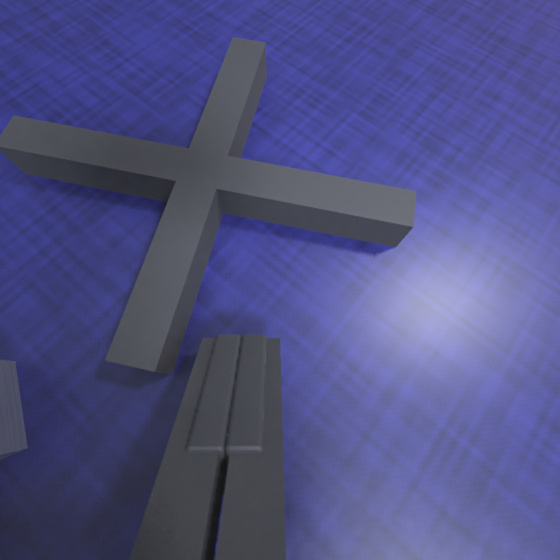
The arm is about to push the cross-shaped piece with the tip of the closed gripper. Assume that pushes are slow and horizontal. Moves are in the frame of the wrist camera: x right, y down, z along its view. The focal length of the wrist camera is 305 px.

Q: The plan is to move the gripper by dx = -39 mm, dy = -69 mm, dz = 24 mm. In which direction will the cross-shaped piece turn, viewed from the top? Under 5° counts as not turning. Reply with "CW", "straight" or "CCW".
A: CW
